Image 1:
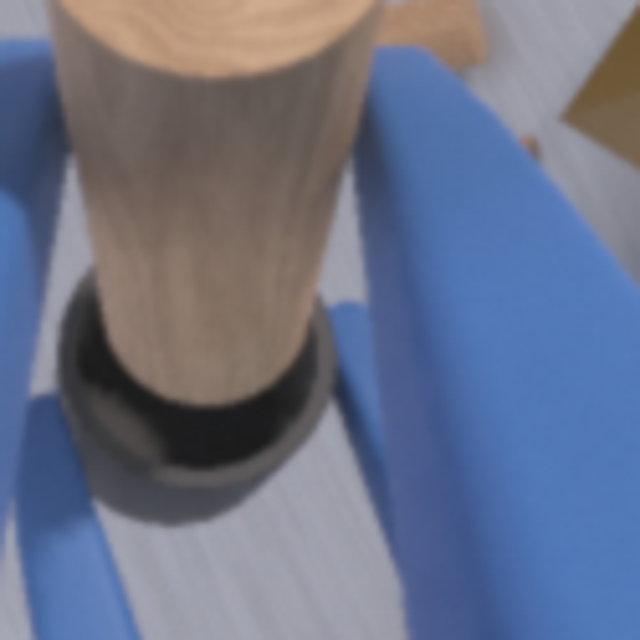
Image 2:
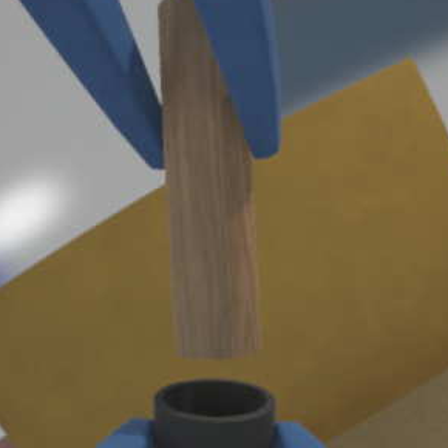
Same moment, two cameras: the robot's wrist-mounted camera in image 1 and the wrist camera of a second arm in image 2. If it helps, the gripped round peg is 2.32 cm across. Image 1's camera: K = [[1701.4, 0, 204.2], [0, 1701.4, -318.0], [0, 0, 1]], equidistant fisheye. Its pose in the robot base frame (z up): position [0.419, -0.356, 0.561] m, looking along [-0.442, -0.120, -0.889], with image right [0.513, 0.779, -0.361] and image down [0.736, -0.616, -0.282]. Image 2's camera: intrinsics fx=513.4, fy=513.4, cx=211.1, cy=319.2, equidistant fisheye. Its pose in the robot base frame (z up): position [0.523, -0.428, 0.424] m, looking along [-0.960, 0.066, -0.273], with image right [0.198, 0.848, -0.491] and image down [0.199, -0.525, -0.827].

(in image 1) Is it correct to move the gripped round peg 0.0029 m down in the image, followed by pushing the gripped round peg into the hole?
Not yet. Swing the gripped round peg's rear end 5° right, pivoting on its tip. Then make that move, and slide it straight in.
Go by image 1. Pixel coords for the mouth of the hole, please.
(198, 353)
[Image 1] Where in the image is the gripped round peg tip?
(206, 306)
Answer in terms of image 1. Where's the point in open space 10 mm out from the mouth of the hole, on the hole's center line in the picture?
(206, 336)
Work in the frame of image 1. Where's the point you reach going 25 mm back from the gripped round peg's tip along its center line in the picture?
(208, 243)
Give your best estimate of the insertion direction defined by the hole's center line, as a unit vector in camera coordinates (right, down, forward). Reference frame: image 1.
[-0.10, 0.56, 0.82]
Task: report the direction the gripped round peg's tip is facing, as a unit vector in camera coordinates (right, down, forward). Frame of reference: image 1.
[-0.01, 0.58, 0.81]
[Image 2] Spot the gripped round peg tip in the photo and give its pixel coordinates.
(218, 349)
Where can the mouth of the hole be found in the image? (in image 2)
(214, 397)
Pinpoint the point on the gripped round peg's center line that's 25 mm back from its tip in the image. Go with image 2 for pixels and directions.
(213, 258)
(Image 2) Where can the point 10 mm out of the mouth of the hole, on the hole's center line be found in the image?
(215, 362)
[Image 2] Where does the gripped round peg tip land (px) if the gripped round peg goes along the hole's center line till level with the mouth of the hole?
(217, 393)
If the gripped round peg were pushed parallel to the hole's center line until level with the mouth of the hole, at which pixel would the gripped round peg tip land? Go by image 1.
(196, 330)
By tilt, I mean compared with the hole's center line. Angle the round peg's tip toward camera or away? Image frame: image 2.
away
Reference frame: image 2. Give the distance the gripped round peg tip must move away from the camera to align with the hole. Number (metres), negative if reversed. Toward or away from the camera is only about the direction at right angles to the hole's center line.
-0.0029
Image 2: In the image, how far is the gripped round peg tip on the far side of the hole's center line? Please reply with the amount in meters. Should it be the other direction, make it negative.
0.0029
